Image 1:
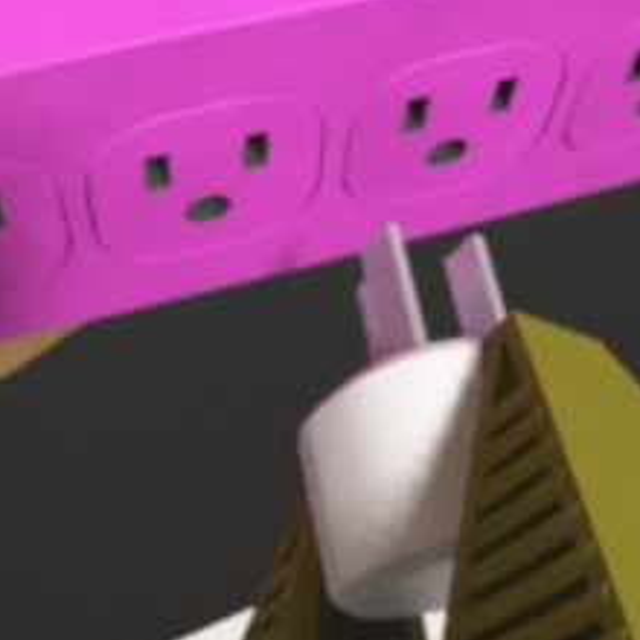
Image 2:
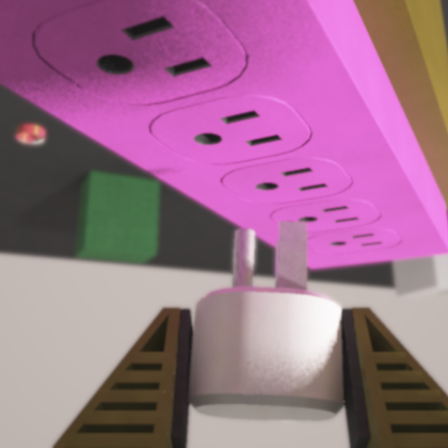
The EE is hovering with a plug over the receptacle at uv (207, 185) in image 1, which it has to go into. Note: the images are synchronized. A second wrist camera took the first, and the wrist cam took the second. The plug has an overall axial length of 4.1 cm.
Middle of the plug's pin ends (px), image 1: (398, 261)
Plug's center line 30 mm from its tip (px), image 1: (455, 488)
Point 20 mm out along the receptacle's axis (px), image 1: (251, 320)
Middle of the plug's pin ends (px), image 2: (269, 231)
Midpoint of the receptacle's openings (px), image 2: (231, 134)
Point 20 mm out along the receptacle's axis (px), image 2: (231, 220)
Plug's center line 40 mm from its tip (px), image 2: (264, 407)
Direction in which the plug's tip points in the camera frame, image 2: [0.05, -0.89, 0.46]
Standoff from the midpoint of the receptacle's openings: 17 mm
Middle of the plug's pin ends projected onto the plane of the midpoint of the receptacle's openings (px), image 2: (267, 164)
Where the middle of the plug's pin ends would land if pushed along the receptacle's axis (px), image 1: (353, 150)

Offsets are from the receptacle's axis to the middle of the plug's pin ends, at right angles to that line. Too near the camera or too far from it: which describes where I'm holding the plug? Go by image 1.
Too far from it.

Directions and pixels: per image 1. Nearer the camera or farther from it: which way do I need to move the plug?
Nearer the camera.

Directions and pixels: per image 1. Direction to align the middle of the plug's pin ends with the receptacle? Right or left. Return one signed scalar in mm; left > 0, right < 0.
19

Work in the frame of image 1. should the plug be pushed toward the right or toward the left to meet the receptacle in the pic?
toward the left

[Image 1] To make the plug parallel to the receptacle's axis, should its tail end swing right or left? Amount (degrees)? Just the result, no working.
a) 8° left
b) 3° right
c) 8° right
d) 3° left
c

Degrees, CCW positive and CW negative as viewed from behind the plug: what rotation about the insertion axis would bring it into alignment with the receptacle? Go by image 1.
25°

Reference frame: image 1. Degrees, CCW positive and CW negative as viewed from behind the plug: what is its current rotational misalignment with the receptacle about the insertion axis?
-25°

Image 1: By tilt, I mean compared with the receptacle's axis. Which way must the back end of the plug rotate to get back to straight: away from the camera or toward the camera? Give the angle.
Away from the camera, 2°
